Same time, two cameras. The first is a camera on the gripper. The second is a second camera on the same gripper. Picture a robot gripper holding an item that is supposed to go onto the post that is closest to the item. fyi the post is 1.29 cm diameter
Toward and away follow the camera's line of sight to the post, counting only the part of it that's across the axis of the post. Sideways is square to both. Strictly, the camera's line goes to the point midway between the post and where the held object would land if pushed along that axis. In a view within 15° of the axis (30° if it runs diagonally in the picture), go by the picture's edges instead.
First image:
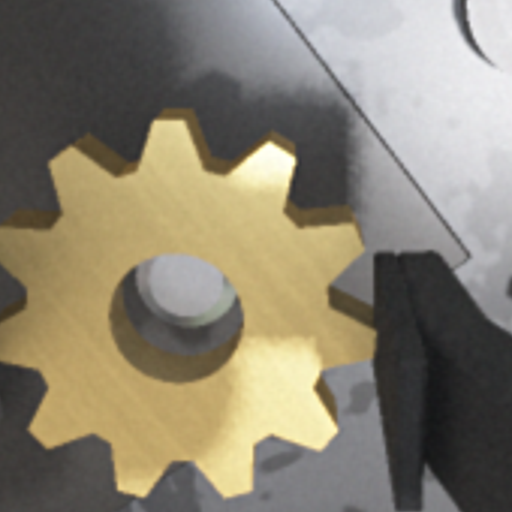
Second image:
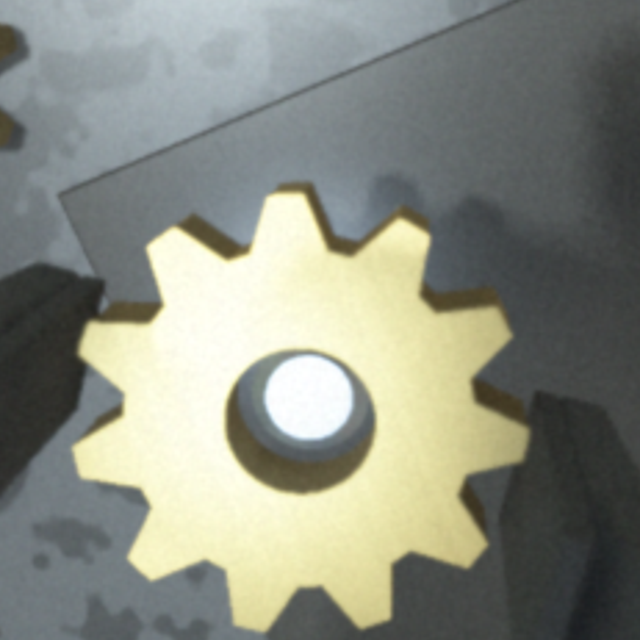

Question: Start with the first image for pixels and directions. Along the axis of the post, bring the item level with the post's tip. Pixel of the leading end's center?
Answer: x=186, y=290
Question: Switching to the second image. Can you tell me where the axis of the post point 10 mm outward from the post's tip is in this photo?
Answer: x=299, y=426
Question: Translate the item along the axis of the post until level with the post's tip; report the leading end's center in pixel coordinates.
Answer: x=311, y=387
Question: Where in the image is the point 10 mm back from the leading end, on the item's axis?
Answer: x=299, y=421
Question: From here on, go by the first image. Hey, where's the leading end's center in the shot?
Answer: x=185, y=295
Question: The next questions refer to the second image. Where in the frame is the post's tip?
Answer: x=309, y=398
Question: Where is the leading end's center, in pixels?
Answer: x=309, y=393
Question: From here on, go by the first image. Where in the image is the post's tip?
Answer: x=186, y=281
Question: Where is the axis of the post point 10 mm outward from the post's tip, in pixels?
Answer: x=177, y=304
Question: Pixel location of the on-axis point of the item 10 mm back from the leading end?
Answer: x=176, y=319
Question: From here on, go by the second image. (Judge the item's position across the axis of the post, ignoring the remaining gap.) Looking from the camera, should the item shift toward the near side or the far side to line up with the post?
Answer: Far side
